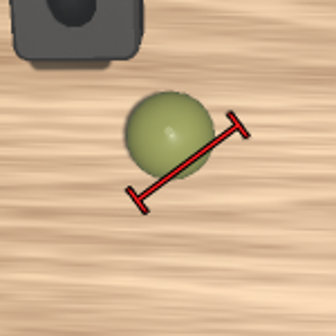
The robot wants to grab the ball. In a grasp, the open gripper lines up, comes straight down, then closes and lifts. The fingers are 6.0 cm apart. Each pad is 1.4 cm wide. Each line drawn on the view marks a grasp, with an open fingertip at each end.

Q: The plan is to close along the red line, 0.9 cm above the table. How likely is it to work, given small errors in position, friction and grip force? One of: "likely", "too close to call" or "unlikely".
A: likely
